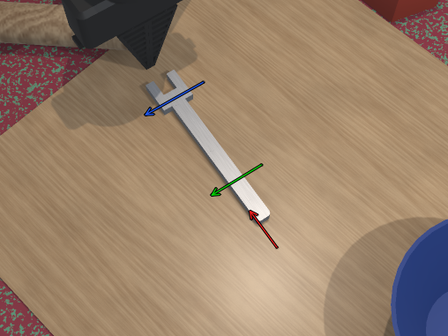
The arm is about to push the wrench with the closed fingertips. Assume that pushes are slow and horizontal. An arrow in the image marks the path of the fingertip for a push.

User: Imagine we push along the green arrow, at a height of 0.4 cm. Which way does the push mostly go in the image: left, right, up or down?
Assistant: left

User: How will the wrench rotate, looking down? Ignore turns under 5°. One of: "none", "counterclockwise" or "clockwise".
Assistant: clockwise
